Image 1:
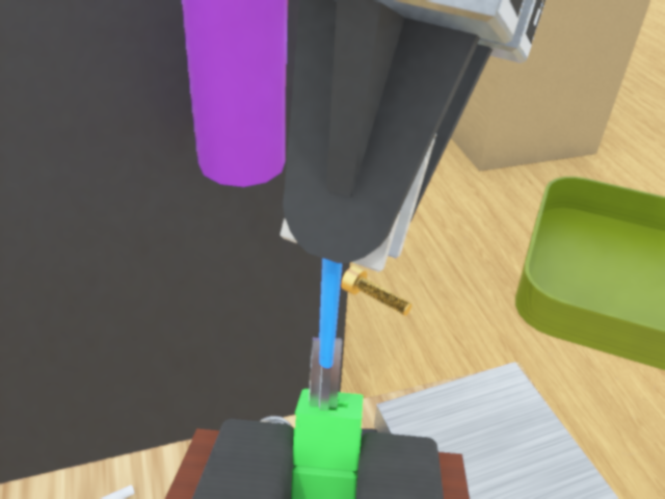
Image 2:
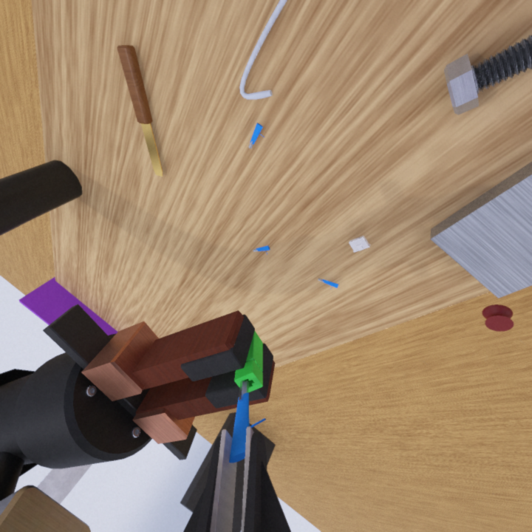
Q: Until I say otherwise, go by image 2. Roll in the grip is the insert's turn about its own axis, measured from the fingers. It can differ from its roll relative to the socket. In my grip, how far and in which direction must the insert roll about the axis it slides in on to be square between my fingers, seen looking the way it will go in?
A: 25° clockwise
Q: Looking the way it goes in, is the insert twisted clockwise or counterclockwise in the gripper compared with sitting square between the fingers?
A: It's twisted counterclockwise in the gripper.
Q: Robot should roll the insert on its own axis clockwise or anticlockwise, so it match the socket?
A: clockwise
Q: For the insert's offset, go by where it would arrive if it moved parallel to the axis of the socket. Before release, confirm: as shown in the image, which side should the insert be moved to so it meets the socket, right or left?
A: Right
